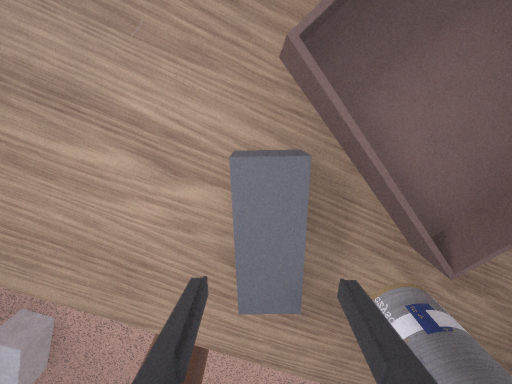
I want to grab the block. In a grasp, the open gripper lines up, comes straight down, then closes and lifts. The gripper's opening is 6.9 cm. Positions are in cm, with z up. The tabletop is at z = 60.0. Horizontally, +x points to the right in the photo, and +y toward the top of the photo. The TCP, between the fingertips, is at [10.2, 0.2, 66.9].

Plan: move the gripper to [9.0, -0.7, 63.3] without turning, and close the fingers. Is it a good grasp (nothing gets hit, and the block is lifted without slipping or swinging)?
No

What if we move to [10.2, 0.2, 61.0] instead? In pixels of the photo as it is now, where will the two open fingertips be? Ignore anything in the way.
[224, 230] and [310, 231]

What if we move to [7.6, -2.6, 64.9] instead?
[179, 296] and [283, 298]

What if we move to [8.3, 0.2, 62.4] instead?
[196, 239] and [290, 240]

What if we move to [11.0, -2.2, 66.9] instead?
[226, 319] and [348, 321]

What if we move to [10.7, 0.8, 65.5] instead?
[221, 259] and [338, 261]
